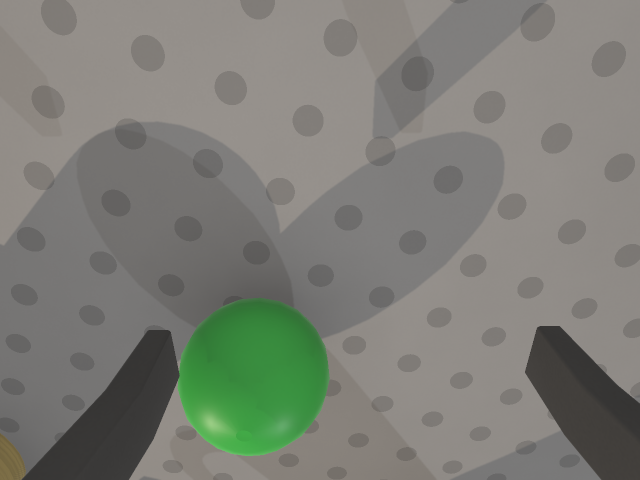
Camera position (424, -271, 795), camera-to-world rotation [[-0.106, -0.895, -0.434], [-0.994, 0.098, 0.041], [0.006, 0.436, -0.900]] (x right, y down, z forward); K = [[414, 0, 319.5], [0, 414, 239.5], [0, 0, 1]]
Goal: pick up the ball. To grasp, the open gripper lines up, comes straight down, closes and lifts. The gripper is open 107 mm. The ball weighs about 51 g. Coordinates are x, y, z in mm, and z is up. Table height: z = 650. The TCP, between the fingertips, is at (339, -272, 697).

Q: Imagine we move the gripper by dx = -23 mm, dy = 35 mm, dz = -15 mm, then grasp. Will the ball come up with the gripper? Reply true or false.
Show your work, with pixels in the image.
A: Open fingertips: (108, 383) and (405, 380)
Their height above the table: 32 mm
Way in: clear.
The fingers overlap it by 22 mm from their tips.
Width at the pads: 53 mm
Once gripped, the pads press on it about 10° from head-on.
Weight: about 51 g
Center of mass: (255, 372), 1 mm horizontally from the middle of where it's gripped
The pads can hold that.
Answer: true

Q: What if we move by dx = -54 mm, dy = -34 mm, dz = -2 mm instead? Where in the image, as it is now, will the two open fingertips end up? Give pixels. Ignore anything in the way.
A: (310, 458) and (607, 455)
